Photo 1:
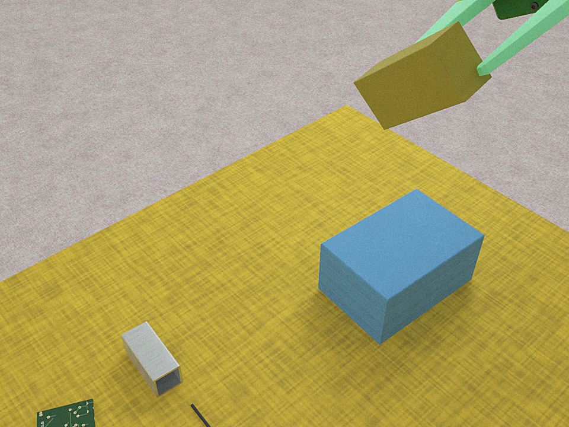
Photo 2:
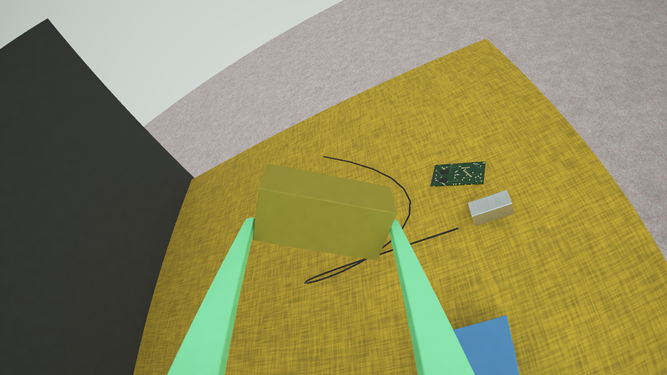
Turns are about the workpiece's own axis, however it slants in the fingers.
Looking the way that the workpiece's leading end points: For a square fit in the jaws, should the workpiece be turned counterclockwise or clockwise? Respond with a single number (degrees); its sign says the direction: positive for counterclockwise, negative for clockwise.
12
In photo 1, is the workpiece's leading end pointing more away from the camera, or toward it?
Toward
